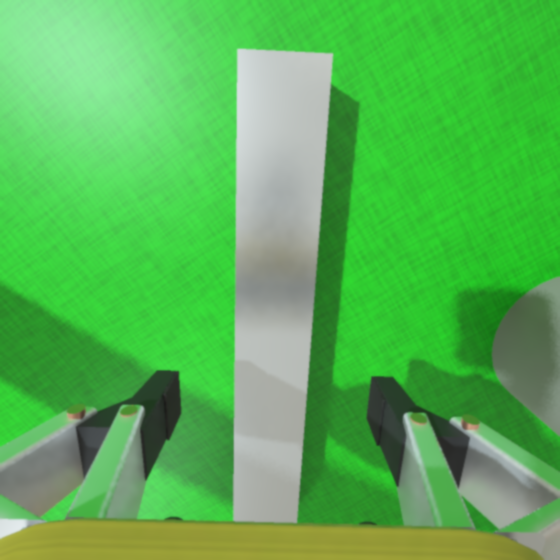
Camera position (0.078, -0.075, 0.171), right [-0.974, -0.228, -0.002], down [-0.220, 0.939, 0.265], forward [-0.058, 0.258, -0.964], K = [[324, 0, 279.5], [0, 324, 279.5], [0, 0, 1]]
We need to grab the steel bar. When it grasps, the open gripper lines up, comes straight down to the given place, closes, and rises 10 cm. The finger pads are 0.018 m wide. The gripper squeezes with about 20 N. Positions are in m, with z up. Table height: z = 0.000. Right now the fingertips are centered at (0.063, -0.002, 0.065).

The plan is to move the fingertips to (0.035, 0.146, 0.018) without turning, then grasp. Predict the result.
The fingers miss it, and close on air.
